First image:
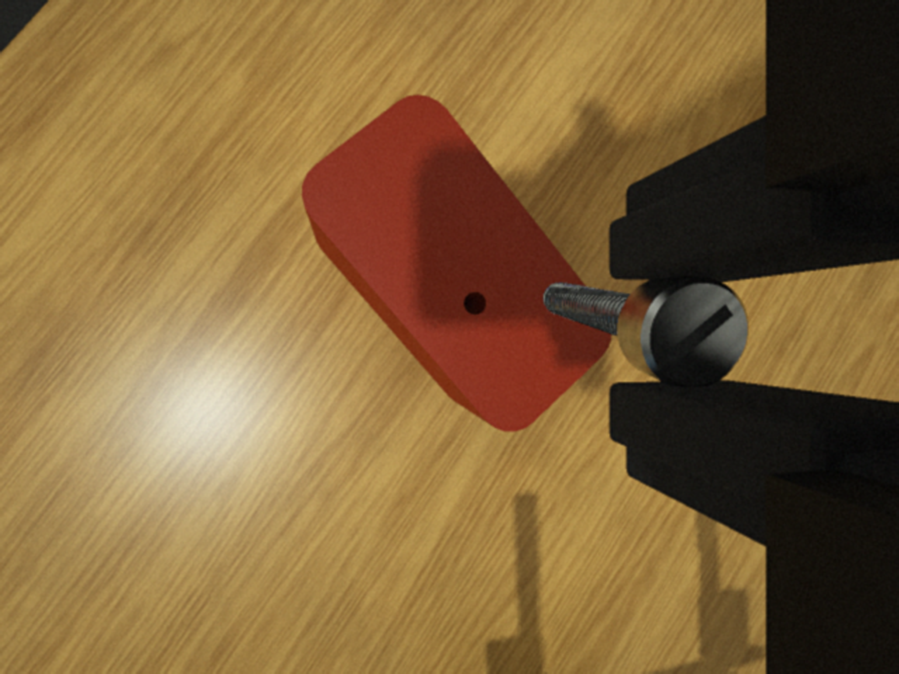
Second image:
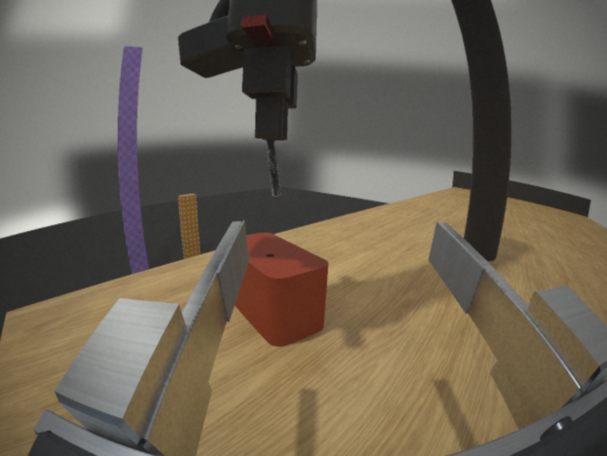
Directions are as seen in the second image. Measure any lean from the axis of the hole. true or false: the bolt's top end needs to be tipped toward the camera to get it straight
false

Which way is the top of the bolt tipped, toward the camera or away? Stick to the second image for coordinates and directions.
toward

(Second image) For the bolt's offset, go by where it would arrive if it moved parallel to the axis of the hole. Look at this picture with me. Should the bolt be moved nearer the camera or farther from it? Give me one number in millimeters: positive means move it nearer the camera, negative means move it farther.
-2.2 mm

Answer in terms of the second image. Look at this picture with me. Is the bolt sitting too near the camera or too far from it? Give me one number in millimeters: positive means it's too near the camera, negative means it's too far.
+2.2 mm

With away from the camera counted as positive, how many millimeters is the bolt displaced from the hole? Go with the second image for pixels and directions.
-2.2 mm

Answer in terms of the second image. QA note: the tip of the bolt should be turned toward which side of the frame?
Left

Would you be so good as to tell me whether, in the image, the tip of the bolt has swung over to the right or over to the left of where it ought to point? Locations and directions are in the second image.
It has swung 7° over to the right.

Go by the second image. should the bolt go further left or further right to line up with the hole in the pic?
further left
